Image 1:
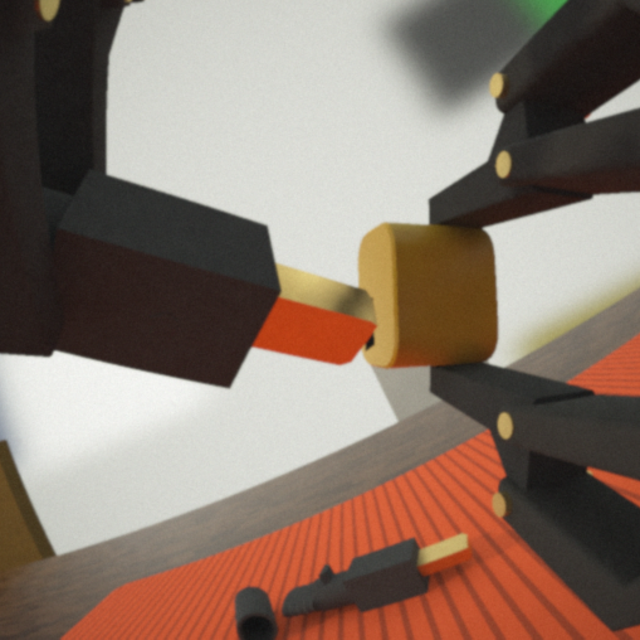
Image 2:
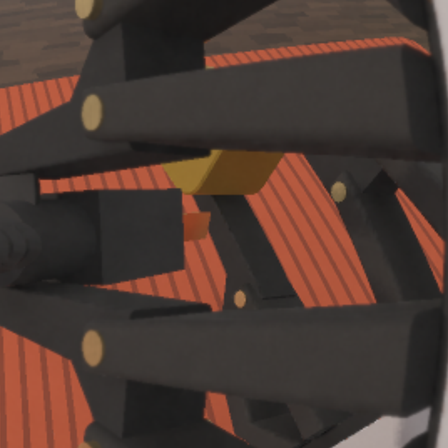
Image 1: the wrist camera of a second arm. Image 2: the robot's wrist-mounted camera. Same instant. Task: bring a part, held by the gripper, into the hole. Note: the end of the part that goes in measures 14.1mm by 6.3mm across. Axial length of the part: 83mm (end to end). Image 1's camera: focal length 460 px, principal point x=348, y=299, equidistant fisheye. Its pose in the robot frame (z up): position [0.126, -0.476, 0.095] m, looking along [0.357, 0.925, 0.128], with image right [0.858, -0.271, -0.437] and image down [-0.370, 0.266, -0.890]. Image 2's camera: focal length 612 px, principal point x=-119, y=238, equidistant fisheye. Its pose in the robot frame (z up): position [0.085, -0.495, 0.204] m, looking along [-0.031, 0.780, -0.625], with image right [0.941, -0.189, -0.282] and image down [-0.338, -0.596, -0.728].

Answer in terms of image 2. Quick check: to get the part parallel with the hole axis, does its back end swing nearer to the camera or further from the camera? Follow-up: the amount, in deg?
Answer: Further, 20 degrees
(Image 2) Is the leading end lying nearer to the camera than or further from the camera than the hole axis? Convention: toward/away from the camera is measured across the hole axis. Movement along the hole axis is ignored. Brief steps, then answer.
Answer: Image 2: leading end at x=190, y=225, hole at x=175, y=137
Image 1: leading end at x=360, y=334, hole at x=369, y=322
Let g be the gap along the axis, d the offset away from image 2's camera, and s the offset downward in image 2
s ≈ 23.4 mm
In image 2 it looks -5.1 mm out along the axis: 0.77 g + 0.63 d - 0.05 s = -5.1
In image 1 it looks 2.1 mm across the axis (down is positive): 0.69 d + 0.72 s = 2.1
Solving: g = 12.4 mm, d = -21.4 mm
=> Nearer
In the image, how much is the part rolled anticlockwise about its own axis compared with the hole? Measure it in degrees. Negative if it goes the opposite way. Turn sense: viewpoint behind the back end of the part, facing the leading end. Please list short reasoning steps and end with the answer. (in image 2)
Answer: Across its leading end, its midline runs from x=190, y=214 to x=191, y=236
Matched to the hole, that would run from x=184, y=217 to x=197, y=233
So it's rolled about 43° clockwise
=> -43
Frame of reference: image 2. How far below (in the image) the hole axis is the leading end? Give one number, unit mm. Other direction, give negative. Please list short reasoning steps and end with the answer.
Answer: Leading end at x=190, y=225, hole at x=175, y=137
Gap along the axis ≈ 12.6 mm
Pushed straight in, it lands at x=225, y=224
Its miss has a component of 86.1 px toward the bottom of the picture
Scale that way ≈ 3.69 px/mm
Offset = 86.1 / 3.69 = 23.3 mm
=> 23.3
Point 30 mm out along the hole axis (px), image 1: x=247, y=324
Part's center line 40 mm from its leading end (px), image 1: x=129, y=274
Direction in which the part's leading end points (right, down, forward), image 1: [0.84, 0.24, 0.48]
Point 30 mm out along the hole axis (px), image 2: x=88, y=132
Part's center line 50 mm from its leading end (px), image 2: x=60, y=237
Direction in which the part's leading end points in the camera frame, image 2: [0.85, -0.06, 0.52]
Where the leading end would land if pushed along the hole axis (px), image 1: x=425, y=332
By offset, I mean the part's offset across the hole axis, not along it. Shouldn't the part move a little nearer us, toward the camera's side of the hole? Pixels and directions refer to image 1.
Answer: No
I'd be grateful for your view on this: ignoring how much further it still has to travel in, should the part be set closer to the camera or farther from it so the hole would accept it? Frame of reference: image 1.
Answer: farther
